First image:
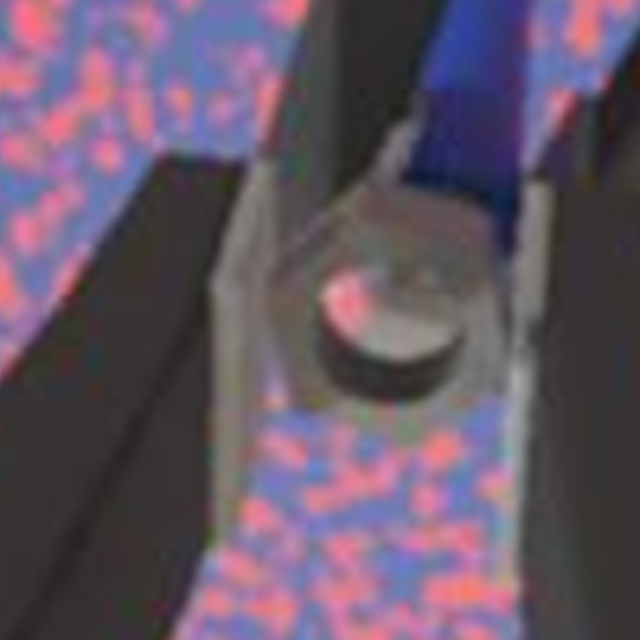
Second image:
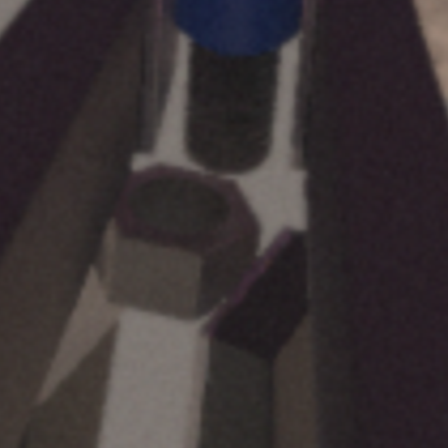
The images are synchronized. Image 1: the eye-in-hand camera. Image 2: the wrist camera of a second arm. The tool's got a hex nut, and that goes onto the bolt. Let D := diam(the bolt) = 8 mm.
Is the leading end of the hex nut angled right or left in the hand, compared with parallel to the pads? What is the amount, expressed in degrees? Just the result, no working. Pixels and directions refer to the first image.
0°

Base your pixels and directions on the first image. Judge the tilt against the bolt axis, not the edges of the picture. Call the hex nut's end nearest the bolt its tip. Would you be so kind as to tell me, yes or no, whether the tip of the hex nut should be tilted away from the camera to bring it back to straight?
No

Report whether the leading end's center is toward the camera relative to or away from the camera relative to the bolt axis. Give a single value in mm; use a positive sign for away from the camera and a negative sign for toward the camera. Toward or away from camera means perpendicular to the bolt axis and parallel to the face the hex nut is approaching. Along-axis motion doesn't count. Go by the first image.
-5.2

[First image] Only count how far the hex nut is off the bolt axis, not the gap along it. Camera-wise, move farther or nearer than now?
Farther

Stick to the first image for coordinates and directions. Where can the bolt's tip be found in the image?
[422, 341]

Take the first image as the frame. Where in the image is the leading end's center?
[397, 289]

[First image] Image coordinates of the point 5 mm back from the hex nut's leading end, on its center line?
[390, 323]

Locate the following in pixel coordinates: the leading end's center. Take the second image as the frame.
[179, 204]

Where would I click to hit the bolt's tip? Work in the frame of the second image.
[226, 149]

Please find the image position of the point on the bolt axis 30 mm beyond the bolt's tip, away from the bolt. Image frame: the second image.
[205, 401]

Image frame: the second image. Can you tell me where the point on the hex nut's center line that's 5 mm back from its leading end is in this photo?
[172, 254]

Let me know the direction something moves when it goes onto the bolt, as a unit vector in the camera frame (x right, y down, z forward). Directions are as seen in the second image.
[0.10, -0.88, -0.46]

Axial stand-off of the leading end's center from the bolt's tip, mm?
2.9 mm

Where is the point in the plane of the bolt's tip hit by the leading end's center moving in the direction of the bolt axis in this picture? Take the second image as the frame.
[181, 176]

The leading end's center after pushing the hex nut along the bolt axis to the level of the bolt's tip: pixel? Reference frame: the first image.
[401, 263]
